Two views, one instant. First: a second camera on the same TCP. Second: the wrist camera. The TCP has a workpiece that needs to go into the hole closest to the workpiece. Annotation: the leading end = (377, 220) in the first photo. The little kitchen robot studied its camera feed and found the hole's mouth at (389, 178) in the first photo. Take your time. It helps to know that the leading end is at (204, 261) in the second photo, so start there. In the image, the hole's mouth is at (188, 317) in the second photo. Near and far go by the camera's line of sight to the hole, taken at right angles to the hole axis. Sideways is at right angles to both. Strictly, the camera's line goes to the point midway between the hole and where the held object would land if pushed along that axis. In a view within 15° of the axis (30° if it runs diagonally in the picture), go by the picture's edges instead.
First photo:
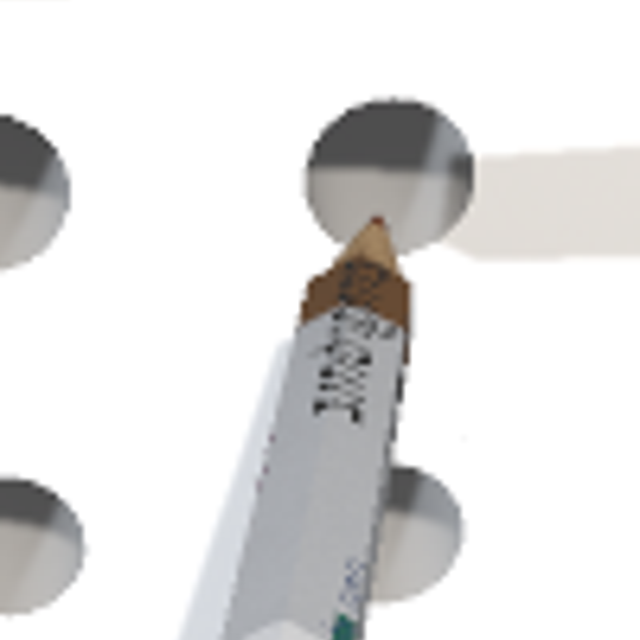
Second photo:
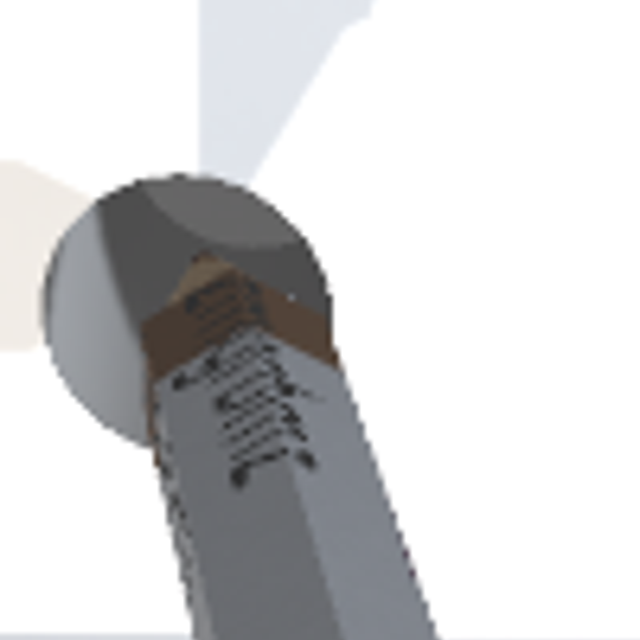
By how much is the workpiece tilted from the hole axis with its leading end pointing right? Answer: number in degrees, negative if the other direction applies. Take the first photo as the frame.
9
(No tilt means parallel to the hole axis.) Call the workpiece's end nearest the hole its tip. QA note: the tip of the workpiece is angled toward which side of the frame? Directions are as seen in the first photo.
Right
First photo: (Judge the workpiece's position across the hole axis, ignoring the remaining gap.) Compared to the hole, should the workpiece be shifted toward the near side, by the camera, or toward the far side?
Toward the near side, 3 mm.
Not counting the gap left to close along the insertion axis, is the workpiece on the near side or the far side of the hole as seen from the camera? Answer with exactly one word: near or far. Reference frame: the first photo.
far
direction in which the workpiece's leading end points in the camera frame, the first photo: [0.17, -0.51, 0.85]
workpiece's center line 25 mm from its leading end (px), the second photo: (246, 407)
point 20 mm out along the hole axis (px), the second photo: (151, 433)
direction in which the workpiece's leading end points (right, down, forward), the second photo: [-0.22, -0.43, 0.87]
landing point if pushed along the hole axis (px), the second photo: (206, 254)
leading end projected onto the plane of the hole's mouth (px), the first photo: (376, 214)
